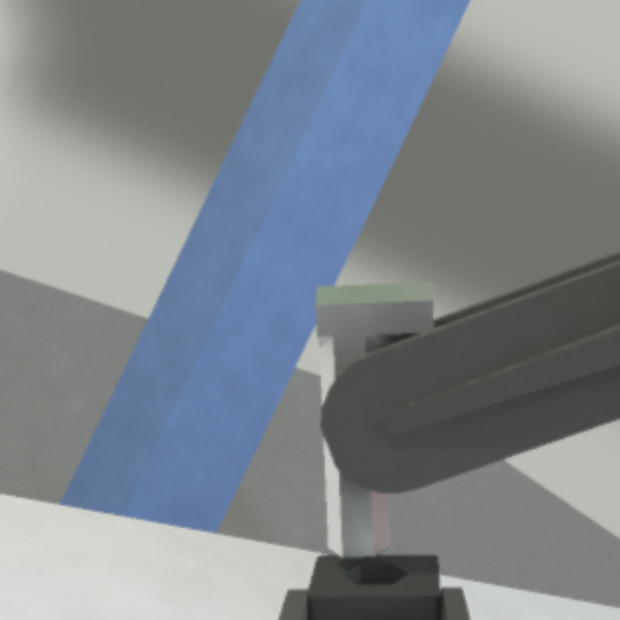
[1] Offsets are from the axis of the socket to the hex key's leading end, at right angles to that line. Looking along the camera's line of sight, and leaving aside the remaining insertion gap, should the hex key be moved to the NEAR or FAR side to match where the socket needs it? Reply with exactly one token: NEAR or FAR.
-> NEAR
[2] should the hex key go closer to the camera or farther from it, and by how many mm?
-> closer to the camera, 4 mm
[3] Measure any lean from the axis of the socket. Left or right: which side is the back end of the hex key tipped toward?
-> Left
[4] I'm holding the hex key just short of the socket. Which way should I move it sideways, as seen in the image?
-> Right.
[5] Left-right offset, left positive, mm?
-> 2 mm
